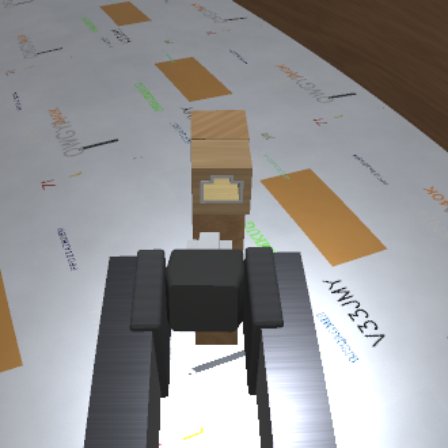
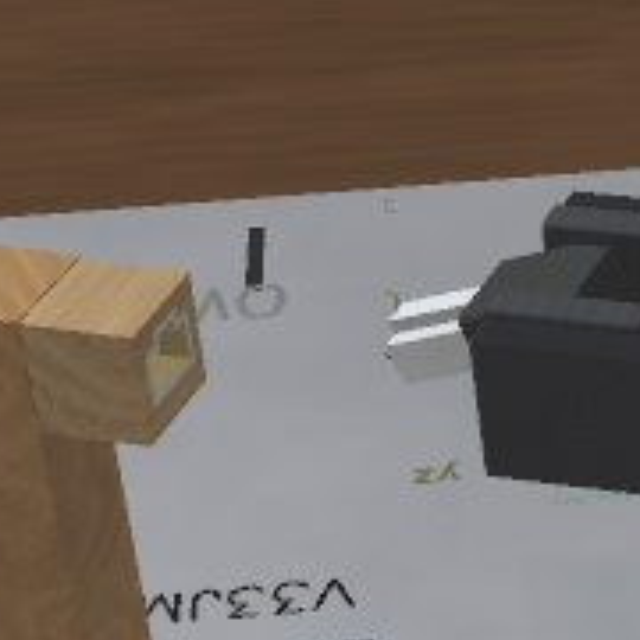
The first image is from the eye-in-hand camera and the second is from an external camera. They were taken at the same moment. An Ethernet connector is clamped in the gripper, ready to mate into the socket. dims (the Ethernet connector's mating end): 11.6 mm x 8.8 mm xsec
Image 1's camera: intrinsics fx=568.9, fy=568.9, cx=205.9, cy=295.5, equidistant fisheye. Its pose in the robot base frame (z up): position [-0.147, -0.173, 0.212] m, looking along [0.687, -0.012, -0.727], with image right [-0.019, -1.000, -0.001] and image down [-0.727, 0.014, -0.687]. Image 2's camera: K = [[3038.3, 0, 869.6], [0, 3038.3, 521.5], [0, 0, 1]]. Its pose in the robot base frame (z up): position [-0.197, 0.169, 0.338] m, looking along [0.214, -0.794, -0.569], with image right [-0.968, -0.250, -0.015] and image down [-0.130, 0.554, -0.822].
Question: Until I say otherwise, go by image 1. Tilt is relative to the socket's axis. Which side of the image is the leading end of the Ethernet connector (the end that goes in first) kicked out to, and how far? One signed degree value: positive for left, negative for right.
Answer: -2.7°

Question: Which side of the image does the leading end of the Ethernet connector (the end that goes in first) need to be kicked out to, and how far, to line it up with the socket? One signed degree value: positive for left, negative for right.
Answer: 2.7°

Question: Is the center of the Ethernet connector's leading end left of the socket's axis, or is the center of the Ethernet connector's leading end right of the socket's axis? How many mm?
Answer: 4.3 mm left

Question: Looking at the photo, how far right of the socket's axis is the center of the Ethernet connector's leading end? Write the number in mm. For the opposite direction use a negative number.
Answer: -4.3

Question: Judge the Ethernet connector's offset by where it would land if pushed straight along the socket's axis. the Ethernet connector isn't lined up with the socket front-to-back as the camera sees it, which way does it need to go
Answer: back, away from the camera

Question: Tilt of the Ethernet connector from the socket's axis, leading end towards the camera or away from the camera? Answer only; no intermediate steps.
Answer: away

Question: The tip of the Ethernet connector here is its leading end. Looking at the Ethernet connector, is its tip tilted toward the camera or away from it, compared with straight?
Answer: away
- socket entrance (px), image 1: (221, 192)
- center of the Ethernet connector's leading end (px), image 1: (210, 251)
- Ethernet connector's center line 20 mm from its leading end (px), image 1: (206, 282)
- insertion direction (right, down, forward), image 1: [-0.02, -0.73, 0.69]
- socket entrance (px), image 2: (170, 359)
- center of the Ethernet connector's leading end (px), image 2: (411, 344)
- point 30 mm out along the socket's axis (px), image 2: (356, 383)
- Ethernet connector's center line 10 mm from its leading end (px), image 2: (468, 332)
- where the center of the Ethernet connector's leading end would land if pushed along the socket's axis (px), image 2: (144, 310)
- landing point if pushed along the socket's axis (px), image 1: (207, 163)

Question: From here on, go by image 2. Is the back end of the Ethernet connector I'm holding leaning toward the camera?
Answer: Yes.
